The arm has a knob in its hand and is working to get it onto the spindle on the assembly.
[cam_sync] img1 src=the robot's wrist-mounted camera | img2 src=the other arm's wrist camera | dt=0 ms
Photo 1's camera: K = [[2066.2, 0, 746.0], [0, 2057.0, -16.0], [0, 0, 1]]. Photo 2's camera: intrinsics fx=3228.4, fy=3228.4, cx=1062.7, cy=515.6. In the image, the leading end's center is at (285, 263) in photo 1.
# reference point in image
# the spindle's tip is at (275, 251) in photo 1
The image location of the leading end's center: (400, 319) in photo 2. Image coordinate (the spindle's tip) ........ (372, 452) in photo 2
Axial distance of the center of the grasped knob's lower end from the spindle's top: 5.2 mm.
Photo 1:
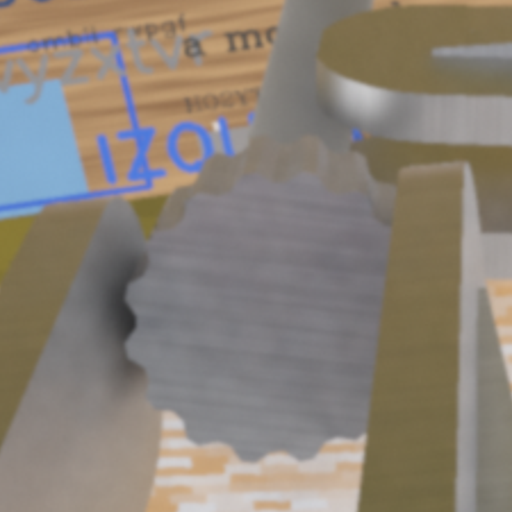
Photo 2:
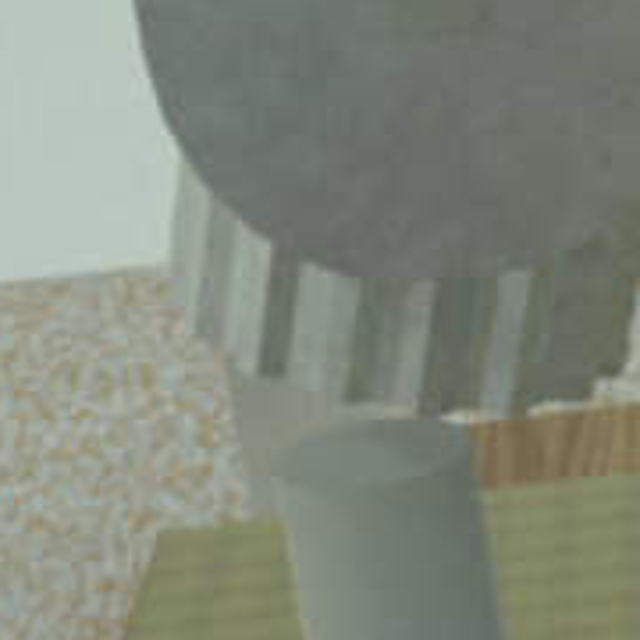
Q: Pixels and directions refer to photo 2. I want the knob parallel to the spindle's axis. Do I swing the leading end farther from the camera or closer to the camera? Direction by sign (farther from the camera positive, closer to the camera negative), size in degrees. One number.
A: -7
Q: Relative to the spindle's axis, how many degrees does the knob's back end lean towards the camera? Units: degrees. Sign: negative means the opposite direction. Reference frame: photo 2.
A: 7
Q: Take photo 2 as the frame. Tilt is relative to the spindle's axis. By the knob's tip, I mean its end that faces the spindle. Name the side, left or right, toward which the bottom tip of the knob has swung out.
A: left
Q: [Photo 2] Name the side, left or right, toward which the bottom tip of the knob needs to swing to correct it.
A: right
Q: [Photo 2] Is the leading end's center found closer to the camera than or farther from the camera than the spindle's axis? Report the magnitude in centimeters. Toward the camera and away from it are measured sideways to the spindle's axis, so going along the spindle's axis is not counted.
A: Closer, 0.14 cm
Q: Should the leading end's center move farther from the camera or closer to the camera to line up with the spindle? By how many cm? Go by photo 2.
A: Farther, 0.14 cm
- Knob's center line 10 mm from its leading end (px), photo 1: (280, 298)
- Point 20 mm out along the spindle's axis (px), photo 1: (238, 424)
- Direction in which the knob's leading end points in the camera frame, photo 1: [-0.19, -0.06, 0.98]
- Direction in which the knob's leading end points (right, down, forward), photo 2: [-0.22, 0.89, 0.40]
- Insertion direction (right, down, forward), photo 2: [0.08, 0.92, 0.37]
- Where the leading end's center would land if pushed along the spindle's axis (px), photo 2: (424, 457)
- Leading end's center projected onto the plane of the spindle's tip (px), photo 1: (293, 224)
